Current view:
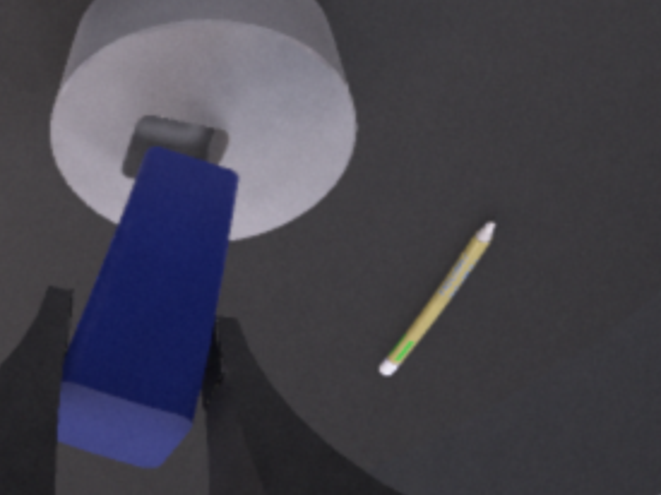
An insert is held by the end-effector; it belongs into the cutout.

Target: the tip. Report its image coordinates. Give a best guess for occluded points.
(181, 192)

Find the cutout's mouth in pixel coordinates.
(174, 156)

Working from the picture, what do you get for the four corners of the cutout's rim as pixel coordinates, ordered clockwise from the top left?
(141, 113), (233, 132), (205, 194), (119, 176)

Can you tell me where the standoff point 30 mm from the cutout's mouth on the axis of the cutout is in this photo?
(169, 235)

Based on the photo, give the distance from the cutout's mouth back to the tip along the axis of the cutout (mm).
15.4 mm

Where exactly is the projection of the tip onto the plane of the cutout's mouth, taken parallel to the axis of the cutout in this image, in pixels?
(183, 153)

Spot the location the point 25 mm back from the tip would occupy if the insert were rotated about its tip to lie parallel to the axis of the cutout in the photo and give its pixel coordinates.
(177, 265)

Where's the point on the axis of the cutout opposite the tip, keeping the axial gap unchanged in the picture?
(172, 194)

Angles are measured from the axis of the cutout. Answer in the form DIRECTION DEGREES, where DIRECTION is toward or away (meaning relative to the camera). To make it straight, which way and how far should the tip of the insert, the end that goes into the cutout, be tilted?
toward 6

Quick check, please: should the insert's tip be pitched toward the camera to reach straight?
Yes

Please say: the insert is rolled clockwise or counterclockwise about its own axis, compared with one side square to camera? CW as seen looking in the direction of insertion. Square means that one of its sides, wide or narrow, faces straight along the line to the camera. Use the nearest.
Clockwise

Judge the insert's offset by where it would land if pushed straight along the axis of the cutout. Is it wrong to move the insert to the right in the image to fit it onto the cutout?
Yes

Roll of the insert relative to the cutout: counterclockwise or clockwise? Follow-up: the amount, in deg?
Clockwise, 1°

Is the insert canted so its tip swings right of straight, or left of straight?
Right

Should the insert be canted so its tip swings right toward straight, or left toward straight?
Left
